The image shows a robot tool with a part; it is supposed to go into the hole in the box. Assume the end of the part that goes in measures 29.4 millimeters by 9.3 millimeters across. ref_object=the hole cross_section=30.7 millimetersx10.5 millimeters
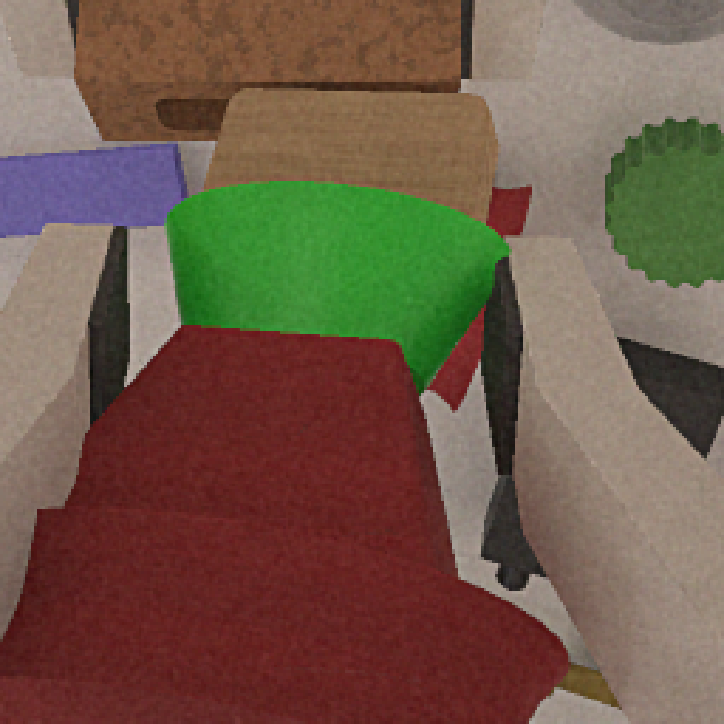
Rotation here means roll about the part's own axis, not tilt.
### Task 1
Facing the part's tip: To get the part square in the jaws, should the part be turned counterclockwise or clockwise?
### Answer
Counterclockwise
